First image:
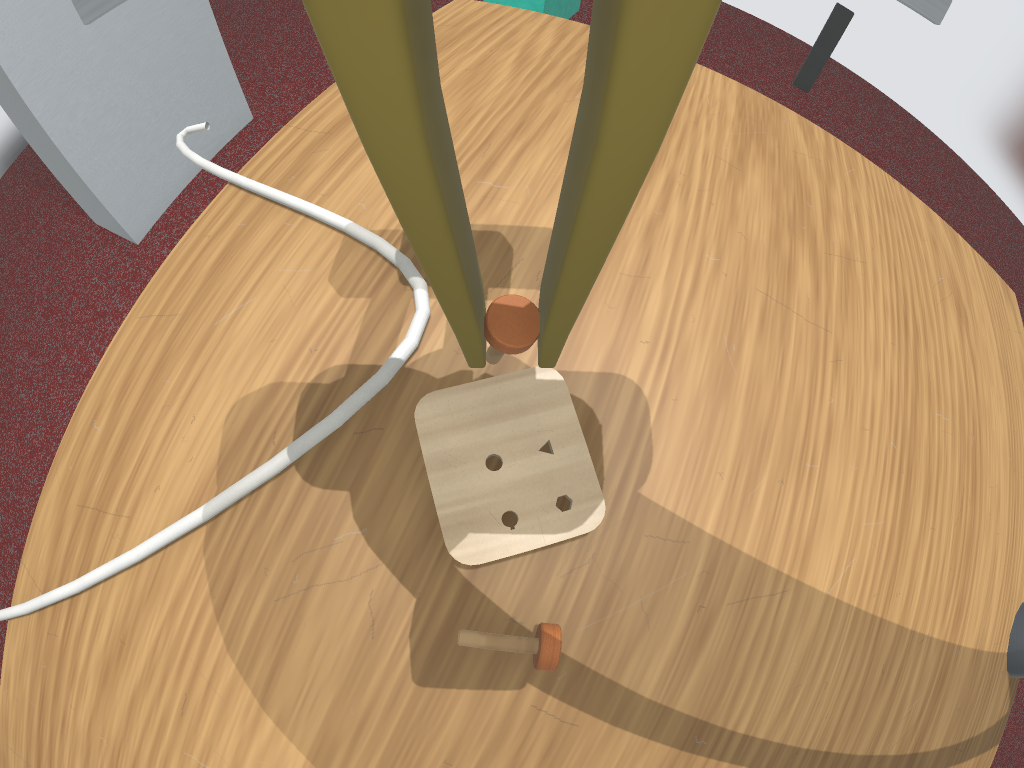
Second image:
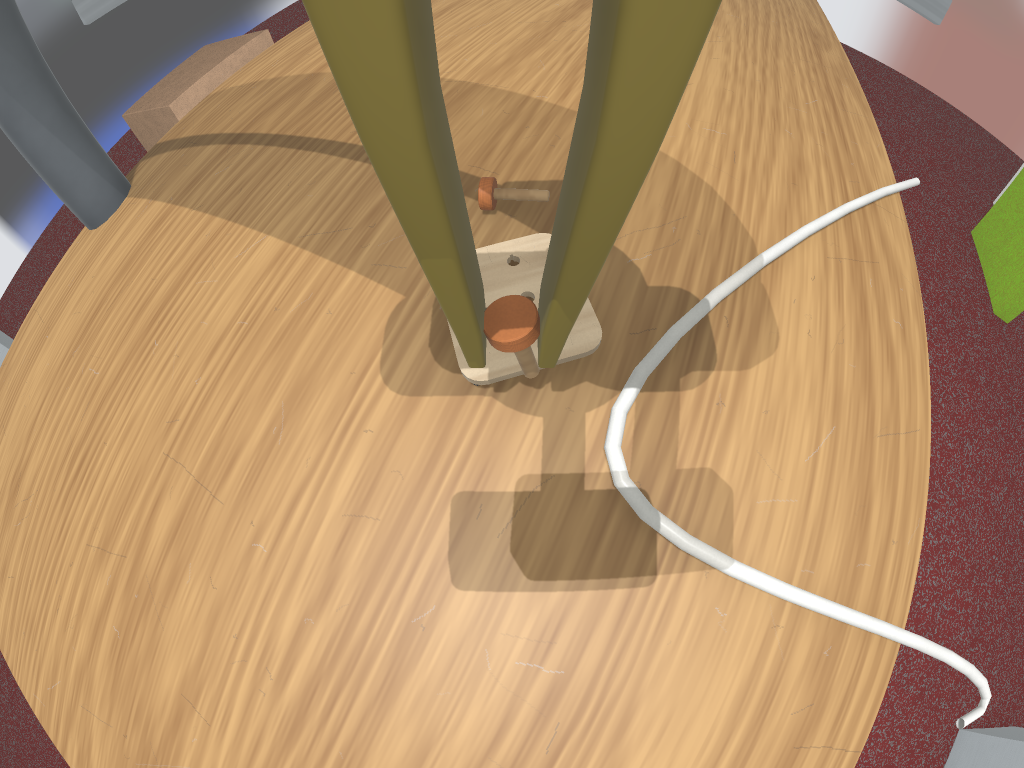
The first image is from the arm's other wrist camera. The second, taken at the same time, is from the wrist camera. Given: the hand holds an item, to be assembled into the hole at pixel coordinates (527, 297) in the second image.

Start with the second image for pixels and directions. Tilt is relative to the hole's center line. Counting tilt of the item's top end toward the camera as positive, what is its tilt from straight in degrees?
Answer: -5°

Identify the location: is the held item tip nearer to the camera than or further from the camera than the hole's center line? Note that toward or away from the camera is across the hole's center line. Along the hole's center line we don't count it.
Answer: Nearer

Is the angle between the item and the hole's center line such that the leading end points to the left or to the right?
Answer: Right

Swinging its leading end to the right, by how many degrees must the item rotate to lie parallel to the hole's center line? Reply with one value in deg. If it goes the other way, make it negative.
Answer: -10
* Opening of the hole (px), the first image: (494, 462)
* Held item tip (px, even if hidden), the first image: (492, 357)
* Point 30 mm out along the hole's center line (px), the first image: (497, 444)
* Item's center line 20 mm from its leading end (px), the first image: (504, 337)
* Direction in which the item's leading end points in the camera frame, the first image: [-0.24, 0.27, 0.93]
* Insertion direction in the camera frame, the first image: [-0.07, 0.35, 0.94]
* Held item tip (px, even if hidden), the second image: (531, 371)
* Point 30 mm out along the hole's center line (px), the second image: (524, 250)
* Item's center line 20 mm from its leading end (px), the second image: (519, 342)
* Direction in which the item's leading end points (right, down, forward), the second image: [0.24, 0.46, 0.86]
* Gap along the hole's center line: 0.0070 m
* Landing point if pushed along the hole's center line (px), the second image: (532, 379)
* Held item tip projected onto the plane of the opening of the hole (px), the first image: (492, 364)

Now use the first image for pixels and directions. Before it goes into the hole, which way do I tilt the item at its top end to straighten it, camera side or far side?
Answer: Far side

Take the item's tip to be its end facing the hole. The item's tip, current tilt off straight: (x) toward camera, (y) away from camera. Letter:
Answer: y
